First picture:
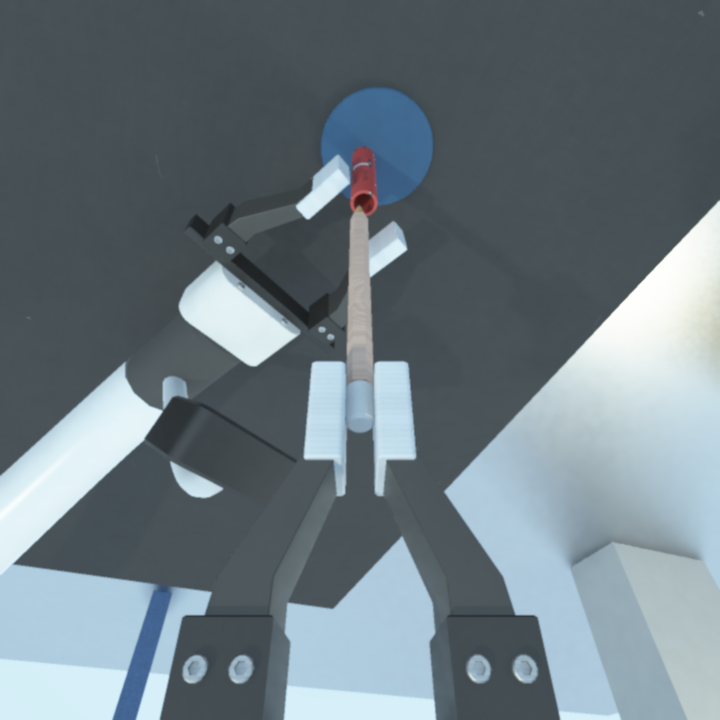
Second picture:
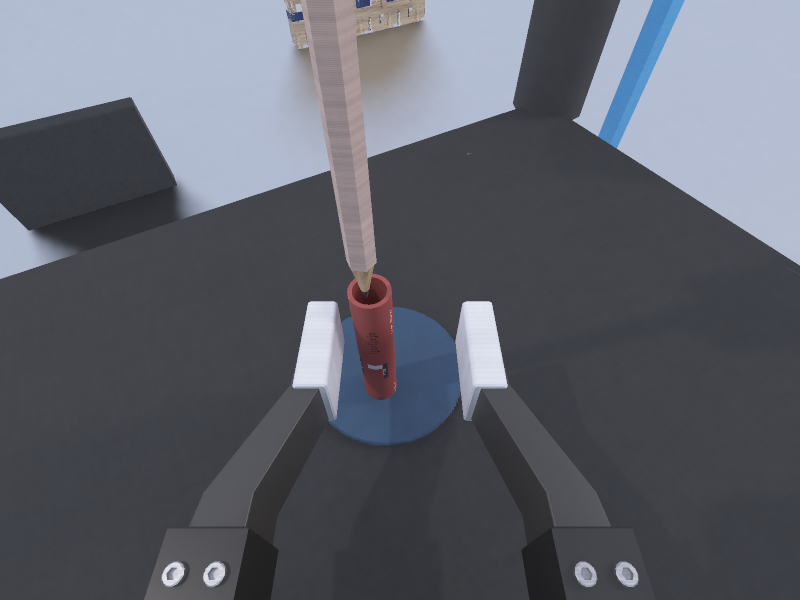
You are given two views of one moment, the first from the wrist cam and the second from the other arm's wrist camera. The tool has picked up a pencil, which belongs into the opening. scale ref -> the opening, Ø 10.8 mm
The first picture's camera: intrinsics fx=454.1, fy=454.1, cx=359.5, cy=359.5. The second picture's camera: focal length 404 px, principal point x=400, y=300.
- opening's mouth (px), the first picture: x=363, y=203
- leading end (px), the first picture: x=359, y=205
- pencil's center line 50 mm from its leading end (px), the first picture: x=359, y=255
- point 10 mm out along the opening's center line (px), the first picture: x=364, y=212
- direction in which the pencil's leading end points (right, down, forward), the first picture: [0.00, -0.67, 0.74]
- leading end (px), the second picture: x=366, y=296
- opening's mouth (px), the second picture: x=369, y=290
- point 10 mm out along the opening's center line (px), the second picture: x=366, y=268
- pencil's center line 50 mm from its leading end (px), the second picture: x=345, y=144
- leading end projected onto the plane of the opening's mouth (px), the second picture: x=366, y=297
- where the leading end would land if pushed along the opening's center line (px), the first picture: x=359, y=205
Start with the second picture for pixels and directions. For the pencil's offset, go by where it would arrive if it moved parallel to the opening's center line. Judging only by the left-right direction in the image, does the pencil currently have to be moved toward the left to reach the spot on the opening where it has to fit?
No
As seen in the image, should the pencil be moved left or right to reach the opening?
Right
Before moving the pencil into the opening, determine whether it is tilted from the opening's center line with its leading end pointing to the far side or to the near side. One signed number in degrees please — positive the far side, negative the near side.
0
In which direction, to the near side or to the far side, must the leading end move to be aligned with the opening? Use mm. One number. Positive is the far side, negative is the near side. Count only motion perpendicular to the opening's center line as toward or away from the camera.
2
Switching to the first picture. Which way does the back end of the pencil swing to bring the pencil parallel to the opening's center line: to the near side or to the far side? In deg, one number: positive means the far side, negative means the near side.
0
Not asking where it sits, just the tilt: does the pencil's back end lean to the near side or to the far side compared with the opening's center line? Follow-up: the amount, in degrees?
0 deg
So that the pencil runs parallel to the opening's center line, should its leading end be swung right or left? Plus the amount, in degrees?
0 deg
